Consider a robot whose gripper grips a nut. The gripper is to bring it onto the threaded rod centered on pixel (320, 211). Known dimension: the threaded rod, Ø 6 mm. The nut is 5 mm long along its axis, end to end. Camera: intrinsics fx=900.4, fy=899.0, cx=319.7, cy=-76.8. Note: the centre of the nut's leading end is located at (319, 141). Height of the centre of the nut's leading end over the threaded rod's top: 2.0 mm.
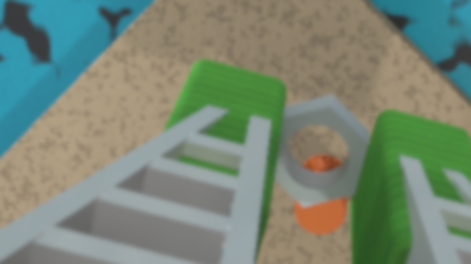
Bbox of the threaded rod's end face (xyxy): [295, 186, 345, 234]
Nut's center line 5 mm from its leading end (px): (316, 157)
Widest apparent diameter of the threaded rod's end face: 51 px
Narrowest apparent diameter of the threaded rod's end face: 48 px
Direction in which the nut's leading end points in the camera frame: [0.06, -0.08, 0.99]
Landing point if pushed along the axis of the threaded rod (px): (320, 134)
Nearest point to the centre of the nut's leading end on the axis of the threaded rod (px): (319, 219)
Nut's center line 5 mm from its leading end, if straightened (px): (317, 159)
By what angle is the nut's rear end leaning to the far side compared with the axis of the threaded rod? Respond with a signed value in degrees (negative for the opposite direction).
-3.2
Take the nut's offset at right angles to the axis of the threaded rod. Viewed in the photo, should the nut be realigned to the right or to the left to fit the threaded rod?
Right
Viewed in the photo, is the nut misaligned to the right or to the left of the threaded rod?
Left
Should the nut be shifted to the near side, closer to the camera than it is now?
No
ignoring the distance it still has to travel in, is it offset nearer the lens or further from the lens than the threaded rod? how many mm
nearer the lens, 8.9 mm
